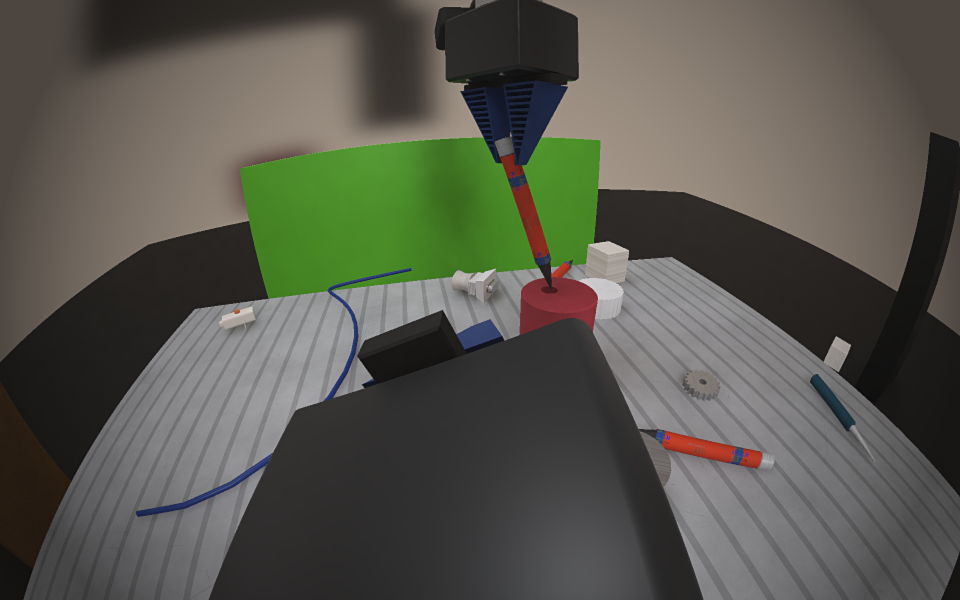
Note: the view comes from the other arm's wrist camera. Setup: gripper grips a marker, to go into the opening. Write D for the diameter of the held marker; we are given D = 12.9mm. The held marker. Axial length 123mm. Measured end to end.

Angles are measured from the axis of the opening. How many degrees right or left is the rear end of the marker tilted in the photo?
18° left.

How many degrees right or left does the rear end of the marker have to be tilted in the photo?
18° right.

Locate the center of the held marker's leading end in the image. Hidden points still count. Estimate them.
(551, 288)

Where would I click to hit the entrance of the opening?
(549, 289)

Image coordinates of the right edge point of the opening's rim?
(557, 290)

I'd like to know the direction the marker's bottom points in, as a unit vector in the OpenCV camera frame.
[0.34, 0.84, 0.42]

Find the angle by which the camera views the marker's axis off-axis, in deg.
63

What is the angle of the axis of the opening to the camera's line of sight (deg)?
64

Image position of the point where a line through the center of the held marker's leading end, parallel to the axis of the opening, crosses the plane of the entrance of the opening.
(551, 289)
